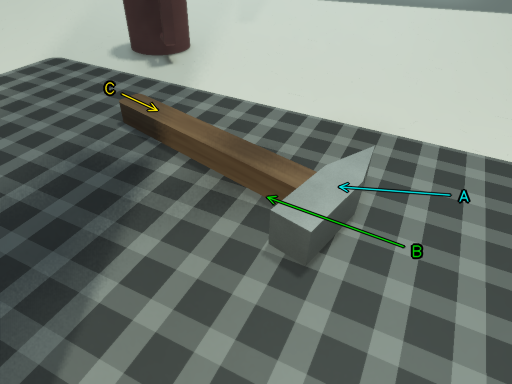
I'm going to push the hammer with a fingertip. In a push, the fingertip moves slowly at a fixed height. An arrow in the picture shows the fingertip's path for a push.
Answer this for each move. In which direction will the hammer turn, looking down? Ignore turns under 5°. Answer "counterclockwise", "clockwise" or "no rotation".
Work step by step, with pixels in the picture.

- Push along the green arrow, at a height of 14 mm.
Center of mass: [310, 194]
Path: [403, 246] to [267, 197]
Looking along the push, its line passes 18 mm left of the center of mass.
Pushing on the left turns it clockwise.
Answer: clockwise
